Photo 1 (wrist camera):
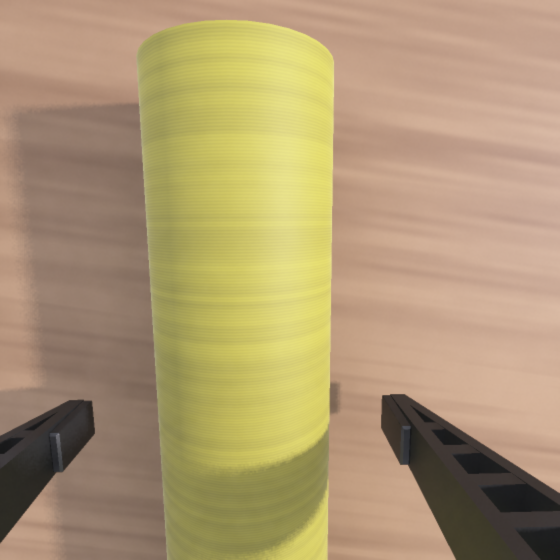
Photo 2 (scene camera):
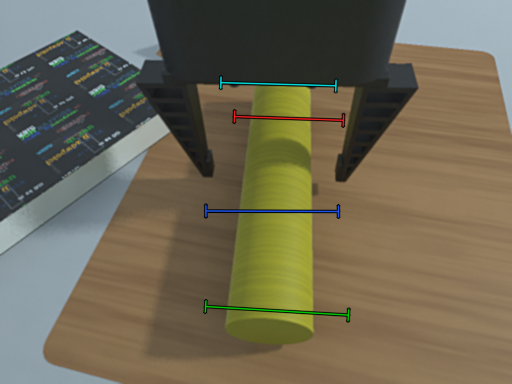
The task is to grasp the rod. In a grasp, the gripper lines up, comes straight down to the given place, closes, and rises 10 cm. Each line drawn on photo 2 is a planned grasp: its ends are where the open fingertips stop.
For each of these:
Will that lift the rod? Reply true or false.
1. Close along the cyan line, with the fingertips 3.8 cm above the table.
false
